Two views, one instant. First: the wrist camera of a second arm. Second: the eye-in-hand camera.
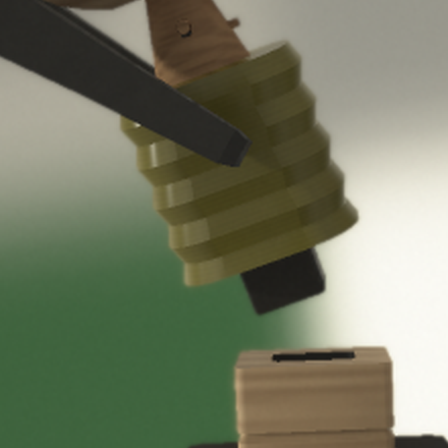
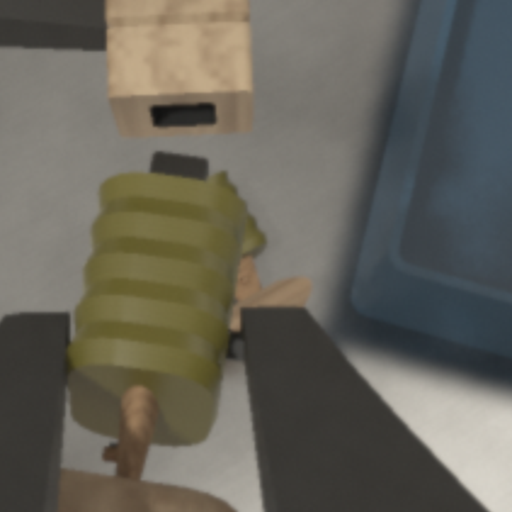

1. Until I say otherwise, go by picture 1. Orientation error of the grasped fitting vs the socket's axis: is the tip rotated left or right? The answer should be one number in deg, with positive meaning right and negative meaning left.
+18

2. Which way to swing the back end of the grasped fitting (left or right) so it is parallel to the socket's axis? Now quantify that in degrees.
Right, 18 degrees
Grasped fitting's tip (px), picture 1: [292, 297]
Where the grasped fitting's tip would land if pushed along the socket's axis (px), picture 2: [177, 110]

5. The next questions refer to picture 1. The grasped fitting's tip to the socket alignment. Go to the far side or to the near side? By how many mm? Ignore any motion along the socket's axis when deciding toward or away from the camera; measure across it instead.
Far side, 1 mm

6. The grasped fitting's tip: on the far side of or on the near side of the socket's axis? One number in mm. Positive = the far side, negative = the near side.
-1

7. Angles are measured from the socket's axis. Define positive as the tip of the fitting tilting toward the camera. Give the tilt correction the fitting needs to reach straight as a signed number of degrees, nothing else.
10

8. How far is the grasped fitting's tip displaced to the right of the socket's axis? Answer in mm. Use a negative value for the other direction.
-2
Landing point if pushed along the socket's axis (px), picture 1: [294, 357]
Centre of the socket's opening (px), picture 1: [313, 356]

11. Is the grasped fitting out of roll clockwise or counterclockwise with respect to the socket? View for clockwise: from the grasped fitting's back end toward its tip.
Clockwise
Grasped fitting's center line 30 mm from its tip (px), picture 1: [200, 63]
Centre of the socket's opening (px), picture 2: [183, 115]
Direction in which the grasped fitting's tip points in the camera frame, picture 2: [0.15, -0.88, 0.46]
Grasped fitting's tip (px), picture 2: [180, 174]
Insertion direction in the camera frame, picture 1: [0.04, 0.99, 0.16]
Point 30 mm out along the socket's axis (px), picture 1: [303, 110]
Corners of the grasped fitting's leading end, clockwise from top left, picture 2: [154, 150], [208, 158], [205, 197], [152, 189]
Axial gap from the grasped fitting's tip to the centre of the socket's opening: 7 mm
